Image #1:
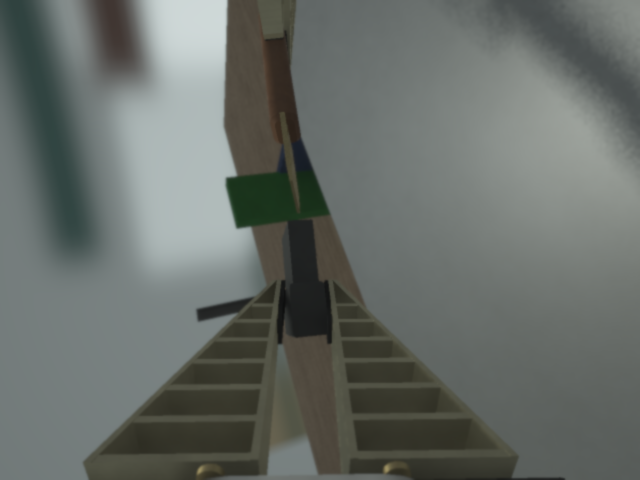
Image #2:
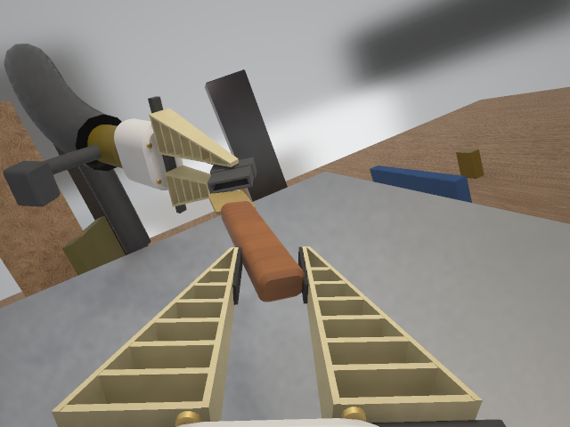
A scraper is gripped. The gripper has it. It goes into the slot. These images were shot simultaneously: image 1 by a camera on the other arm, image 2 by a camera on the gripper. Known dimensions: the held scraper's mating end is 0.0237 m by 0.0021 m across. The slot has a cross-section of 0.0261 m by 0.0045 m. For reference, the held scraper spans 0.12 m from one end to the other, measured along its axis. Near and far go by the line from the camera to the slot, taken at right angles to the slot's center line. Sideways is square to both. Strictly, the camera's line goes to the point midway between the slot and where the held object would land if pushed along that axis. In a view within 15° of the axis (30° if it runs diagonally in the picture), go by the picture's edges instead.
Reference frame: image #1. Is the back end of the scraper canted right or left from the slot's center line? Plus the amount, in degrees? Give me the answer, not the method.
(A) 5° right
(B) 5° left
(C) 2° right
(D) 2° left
D

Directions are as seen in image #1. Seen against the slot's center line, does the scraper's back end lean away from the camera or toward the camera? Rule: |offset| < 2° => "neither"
away

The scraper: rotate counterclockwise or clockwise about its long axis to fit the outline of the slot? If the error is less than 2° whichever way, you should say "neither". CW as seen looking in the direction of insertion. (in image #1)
counterclockwise
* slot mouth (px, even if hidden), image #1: (295, 229)
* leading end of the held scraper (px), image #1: (295, 197)
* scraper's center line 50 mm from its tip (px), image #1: (283, 110)
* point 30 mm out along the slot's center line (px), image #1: (289, 160)
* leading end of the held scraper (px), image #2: (225, 192)
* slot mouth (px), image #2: (229, 185)
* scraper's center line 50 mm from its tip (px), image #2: (241, 219)
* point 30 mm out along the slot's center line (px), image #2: (224, 201)
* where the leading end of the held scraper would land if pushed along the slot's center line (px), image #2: (227, 186)
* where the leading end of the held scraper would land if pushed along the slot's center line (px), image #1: (297, 228)
